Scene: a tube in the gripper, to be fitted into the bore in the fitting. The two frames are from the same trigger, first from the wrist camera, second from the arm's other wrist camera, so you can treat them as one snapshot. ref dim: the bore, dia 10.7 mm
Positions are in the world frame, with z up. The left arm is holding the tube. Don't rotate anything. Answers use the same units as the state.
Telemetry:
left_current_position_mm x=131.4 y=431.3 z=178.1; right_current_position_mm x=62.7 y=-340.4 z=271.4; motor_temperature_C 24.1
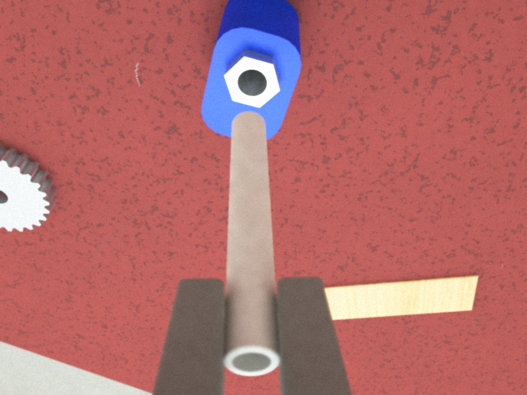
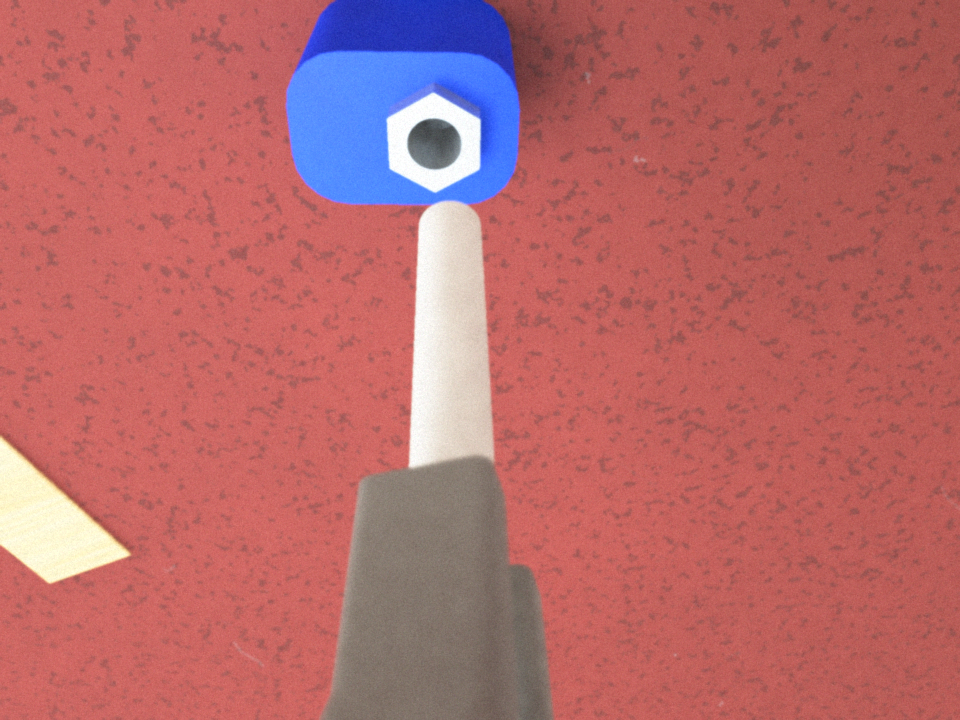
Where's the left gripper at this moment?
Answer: x=131.4 y=431.3 z=178.1
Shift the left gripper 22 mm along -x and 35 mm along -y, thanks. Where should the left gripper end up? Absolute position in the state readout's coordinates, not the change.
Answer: x=109.4 y=396.3 z=178.1
